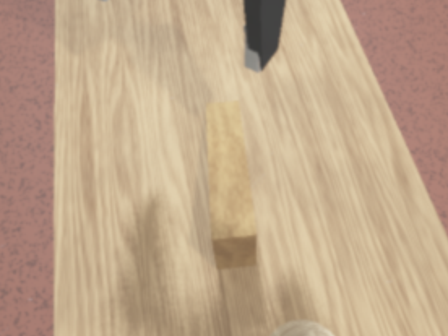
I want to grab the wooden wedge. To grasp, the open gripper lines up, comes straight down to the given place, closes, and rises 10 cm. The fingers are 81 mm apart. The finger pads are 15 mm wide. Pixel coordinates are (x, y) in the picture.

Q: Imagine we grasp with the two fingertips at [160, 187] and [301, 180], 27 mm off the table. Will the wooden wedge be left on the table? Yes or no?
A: No
